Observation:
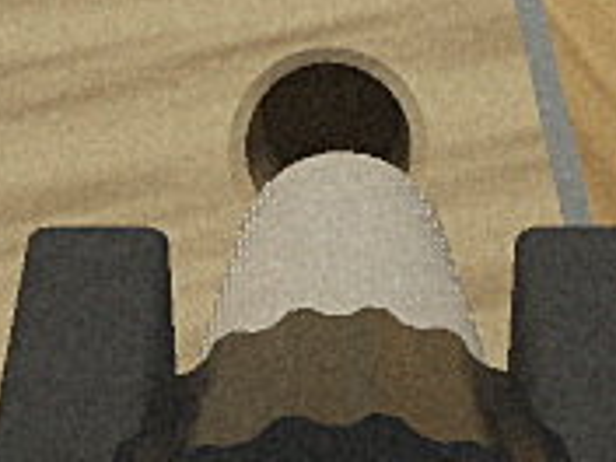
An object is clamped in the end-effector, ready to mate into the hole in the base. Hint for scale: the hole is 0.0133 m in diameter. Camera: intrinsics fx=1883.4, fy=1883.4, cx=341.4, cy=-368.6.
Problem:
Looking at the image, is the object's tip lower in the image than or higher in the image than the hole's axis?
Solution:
lower
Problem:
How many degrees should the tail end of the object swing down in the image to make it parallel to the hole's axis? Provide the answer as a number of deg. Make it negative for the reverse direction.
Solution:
0
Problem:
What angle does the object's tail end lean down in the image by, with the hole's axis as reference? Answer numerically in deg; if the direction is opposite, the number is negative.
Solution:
0
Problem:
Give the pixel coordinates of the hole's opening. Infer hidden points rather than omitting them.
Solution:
(328, 149)
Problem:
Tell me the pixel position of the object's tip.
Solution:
(341, 259)
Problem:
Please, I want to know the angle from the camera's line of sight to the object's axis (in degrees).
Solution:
10 deg
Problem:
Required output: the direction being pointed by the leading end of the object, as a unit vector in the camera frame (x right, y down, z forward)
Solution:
[0.00, 0.15, 0.99]
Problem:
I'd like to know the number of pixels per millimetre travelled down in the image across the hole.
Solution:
13.0
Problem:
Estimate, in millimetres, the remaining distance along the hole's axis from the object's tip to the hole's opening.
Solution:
Unclear from nearly end-on: probably 31 to 47 mm. A side view would settle it.
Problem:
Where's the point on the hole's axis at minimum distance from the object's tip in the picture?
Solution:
(323, 226)
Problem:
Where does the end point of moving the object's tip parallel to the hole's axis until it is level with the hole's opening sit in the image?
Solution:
(341, 173)
